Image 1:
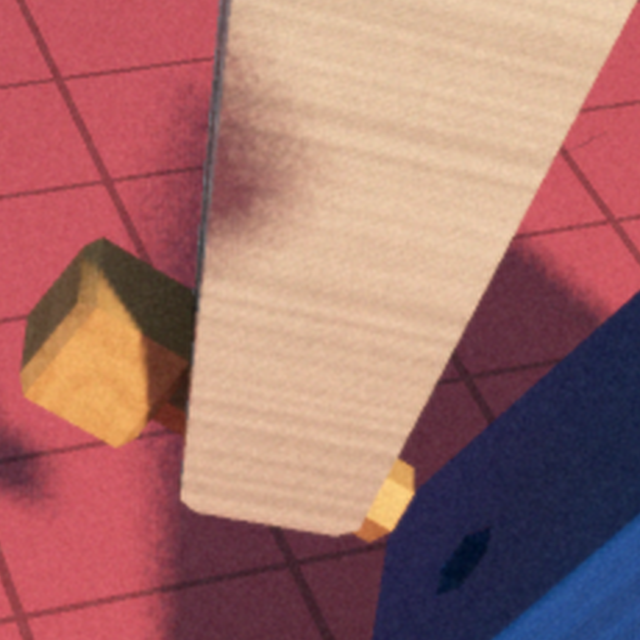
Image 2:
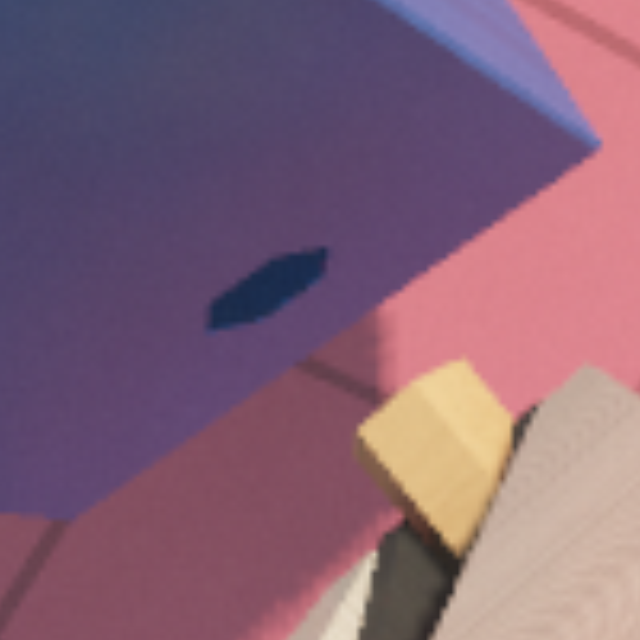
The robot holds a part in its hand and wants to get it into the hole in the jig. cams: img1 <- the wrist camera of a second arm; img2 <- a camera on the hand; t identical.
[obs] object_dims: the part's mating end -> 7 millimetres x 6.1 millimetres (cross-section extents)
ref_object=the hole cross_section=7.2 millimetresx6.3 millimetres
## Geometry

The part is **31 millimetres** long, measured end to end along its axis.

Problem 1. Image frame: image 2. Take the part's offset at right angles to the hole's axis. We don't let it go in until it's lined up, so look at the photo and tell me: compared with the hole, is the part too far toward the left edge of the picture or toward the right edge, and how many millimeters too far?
Toward the right edge, 3 mm

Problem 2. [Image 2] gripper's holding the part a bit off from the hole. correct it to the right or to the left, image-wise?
to the left

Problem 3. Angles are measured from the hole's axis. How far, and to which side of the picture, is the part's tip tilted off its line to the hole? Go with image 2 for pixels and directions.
6.7° to the left

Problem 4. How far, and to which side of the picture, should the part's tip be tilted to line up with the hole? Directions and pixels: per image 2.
6.7° to the right

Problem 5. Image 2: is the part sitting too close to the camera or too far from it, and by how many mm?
too close to the camera, 3 mm

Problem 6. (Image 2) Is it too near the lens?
Yes
